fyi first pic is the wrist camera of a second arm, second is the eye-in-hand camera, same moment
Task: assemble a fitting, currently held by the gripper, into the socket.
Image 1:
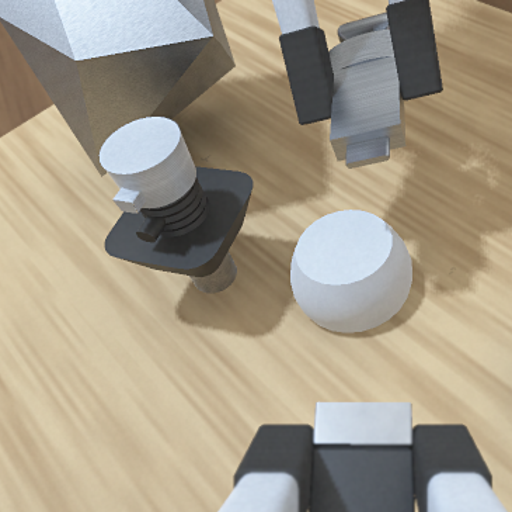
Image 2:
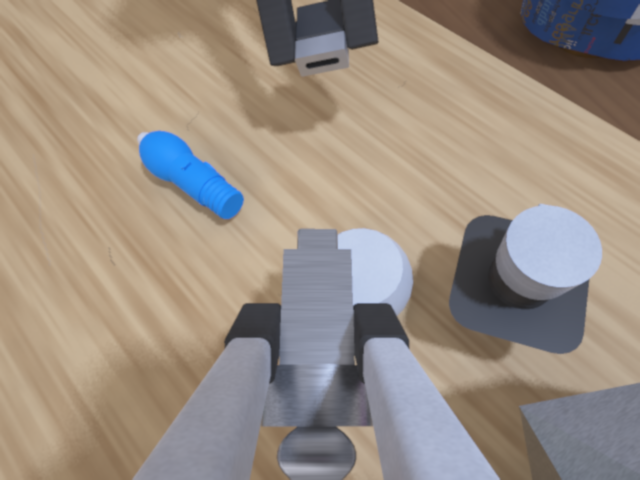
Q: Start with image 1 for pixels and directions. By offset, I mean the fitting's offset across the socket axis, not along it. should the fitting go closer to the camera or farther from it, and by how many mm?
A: farther from the camera, 3.7 mm
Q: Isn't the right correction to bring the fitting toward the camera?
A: No
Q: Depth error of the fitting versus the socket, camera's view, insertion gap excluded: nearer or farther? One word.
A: nearer
